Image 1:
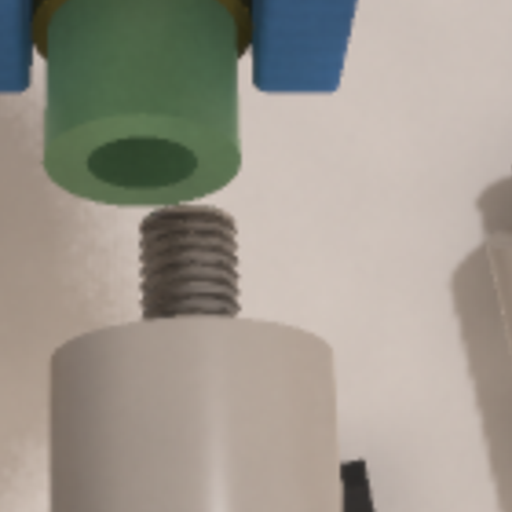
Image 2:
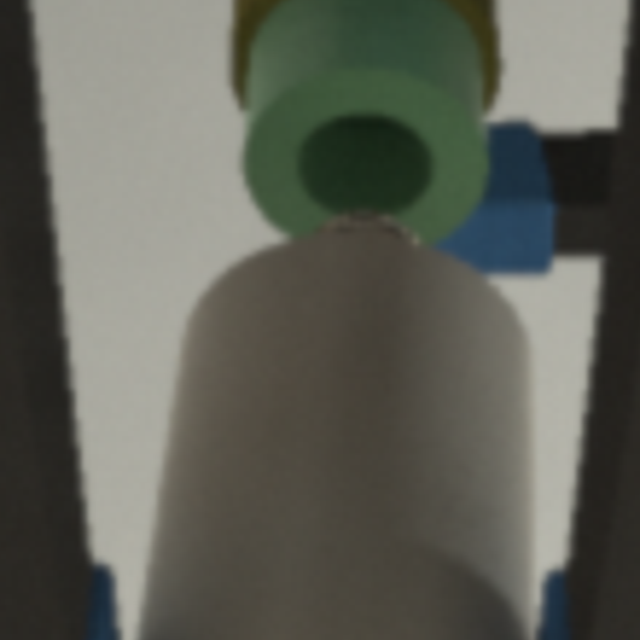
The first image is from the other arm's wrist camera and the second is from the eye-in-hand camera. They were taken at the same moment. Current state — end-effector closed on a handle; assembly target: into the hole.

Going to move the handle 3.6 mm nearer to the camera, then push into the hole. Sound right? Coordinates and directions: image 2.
No. Tilt the handle's tail end 2.3° to the right, pivoting on its tip. Then make that move, and push it straight in.

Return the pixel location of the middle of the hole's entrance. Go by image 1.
[142, 163]

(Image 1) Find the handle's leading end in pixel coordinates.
[187, 222]

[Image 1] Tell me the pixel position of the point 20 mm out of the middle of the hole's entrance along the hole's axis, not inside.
[142, 398]

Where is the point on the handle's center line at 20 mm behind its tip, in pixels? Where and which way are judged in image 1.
[194, 468]

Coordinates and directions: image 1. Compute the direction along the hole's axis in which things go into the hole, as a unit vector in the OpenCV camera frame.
[0.00, -0.94, 0.33]

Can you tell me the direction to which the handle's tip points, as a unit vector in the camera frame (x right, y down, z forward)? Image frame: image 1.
[-0.02, -0.96, 0.29]

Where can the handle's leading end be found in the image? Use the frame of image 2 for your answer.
[365, 255]

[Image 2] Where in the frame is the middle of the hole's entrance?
[365, 167]

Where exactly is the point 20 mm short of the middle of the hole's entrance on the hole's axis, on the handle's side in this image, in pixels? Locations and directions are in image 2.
[364, 352]

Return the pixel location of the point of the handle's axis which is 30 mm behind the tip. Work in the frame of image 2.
[341, 576]

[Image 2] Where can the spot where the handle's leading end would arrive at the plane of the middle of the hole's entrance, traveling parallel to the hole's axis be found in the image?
[365, 209]

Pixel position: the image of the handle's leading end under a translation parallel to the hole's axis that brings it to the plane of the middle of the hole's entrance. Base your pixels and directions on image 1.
[186, 164]
